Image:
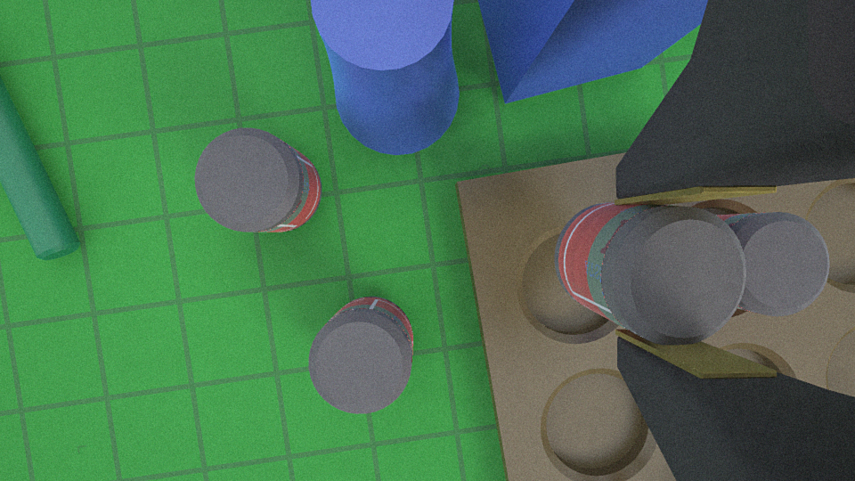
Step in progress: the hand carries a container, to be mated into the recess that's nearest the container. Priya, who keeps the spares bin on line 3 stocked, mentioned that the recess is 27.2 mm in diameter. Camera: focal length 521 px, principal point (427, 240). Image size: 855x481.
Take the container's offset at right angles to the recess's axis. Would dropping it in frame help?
Yes

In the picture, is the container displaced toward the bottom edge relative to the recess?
No

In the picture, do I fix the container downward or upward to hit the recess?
Fix it downward in the picture.

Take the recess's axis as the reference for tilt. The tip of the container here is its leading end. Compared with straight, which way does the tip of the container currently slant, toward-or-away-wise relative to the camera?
Toward the camera

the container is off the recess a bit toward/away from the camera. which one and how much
toward, 3.2 mm

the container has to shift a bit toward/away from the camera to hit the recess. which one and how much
away, 3.2 mm

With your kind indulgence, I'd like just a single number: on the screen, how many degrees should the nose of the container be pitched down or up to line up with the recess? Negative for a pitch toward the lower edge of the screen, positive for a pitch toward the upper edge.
-3°

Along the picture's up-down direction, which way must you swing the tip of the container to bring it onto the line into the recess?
Downward
